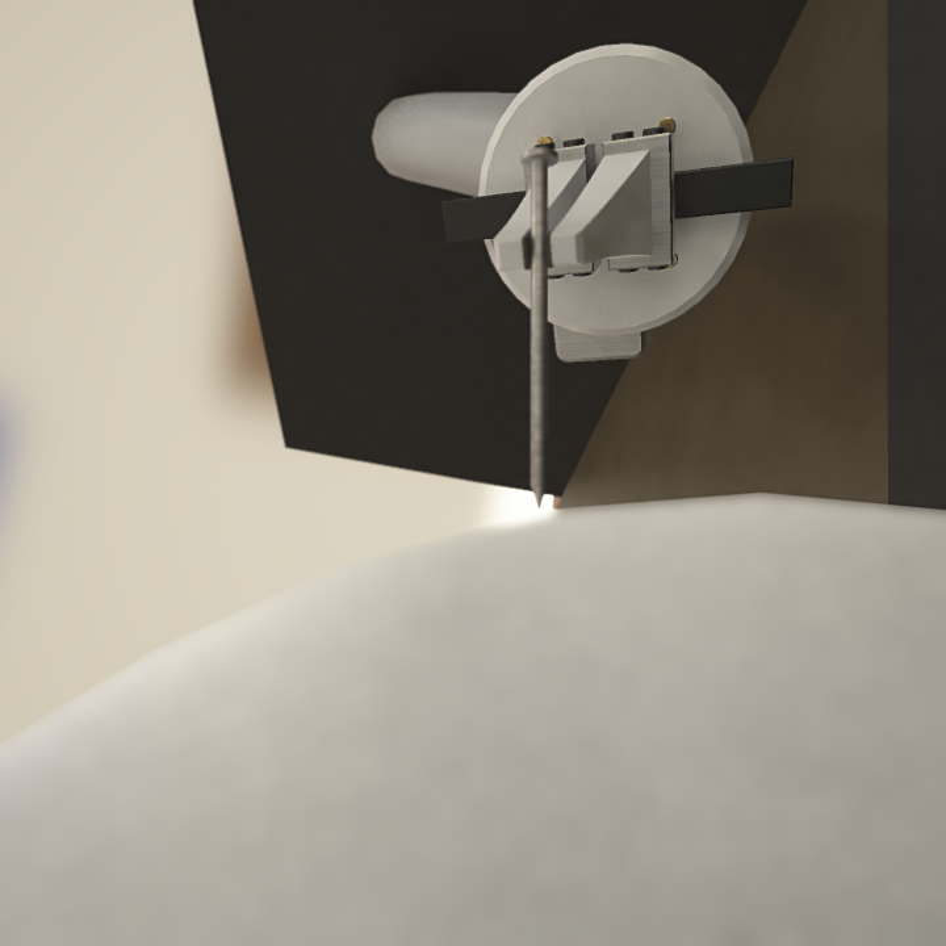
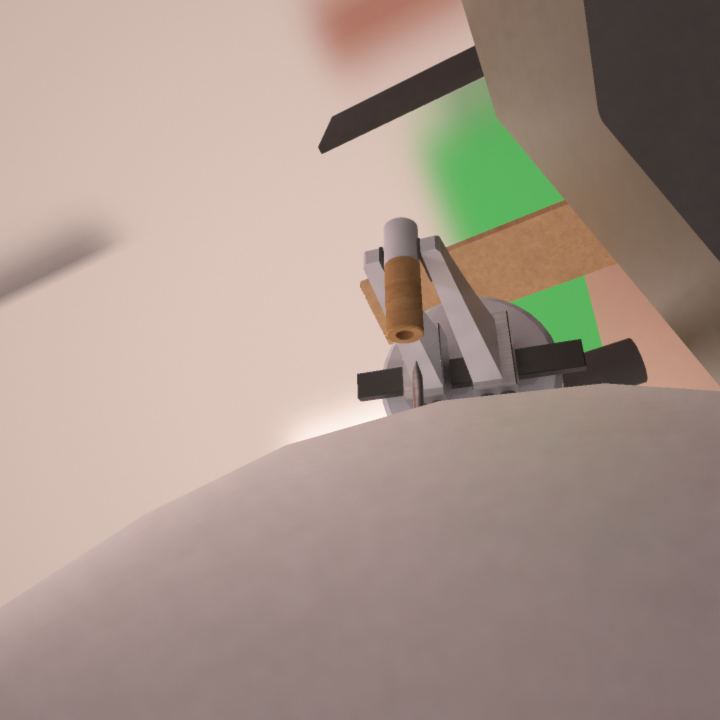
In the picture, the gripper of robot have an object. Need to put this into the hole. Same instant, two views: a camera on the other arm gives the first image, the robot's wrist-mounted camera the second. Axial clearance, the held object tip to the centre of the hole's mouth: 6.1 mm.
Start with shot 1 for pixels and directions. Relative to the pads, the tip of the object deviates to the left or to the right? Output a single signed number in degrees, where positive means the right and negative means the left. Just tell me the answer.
-1
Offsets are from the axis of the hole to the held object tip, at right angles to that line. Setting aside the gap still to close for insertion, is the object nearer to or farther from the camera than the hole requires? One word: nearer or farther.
nearer
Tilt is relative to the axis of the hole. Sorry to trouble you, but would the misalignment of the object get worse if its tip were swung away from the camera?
Yes
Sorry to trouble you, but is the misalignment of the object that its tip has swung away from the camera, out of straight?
Yes
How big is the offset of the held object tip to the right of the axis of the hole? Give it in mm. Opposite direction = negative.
2.0
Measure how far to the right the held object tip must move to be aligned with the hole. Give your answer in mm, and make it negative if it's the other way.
-2.0
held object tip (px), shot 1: [539, 509]
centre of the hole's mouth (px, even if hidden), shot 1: [527, 543]
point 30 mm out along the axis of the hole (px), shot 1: [528, 375]
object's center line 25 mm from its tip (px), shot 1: [539, 364]
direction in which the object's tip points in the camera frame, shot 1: [0.00, 1.00, 0.04]
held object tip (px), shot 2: [416, 361]
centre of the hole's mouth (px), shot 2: [405, 335]
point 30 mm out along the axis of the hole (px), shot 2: [409, 446]
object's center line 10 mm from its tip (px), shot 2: [418, 397]
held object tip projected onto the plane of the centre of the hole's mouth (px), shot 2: [415, 340]
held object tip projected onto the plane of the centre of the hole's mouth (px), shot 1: [538, 544]
